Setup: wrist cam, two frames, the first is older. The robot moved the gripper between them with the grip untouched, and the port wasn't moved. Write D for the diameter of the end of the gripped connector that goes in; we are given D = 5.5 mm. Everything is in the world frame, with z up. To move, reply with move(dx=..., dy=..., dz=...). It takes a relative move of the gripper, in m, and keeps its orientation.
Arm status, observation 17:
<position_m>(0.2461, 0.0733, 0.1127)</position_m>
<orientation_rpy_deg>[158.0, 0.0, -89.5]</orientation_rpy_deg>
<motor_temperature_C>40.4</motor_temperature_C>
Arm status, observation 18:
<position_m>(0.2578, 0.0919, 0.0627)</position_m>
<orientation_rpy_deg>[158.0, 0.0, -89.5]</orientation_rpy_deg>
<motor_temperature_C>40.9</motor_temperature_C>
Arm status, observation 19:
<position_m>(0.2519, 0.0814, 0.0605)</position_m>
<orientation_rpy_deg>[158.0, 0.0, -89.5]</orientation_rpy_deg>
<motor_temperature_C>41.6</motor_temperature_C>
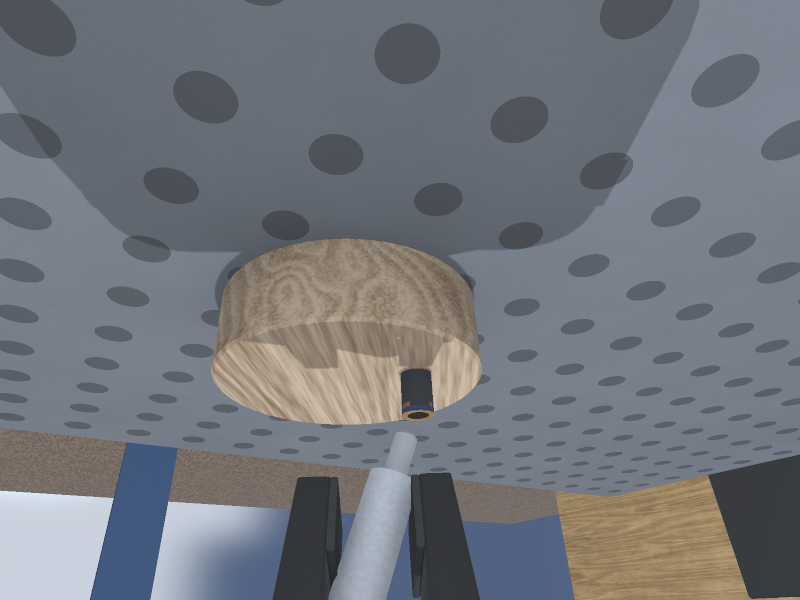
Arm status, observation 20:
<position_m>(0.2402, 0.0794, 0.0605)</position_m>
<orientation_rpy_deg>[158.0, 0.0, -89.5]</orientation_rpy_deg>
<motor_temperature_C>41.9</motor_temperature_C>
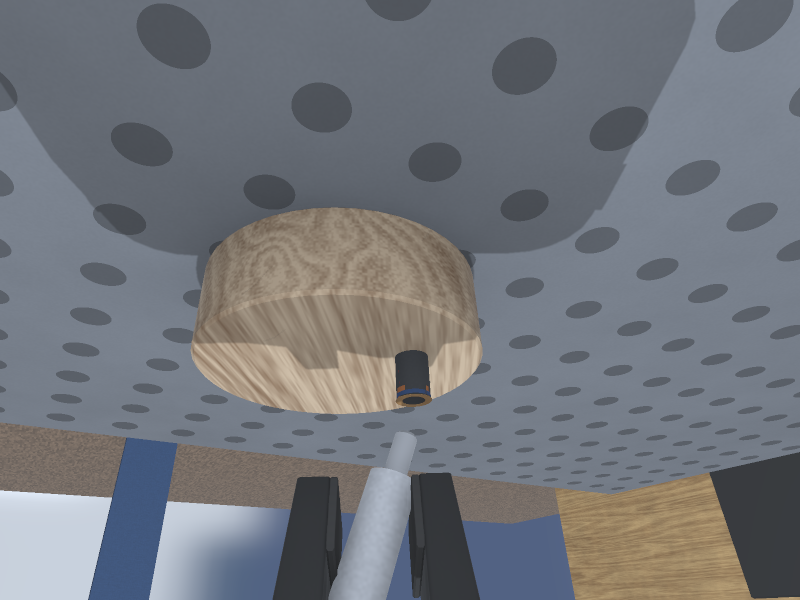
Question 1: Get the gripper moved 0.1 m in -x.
move(dx=-0.1000, dy=0.0000, dz=0.0000)

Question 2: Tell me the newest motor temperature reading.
41.9 C

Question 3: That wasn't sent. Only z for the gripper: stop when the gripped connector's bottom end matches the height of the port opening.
move(dx=0.0000, dy=0.0000, dz=-0.0089)

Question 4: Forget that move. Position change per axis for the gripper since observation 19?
(-0.0117, -0.0020, 0.0000)
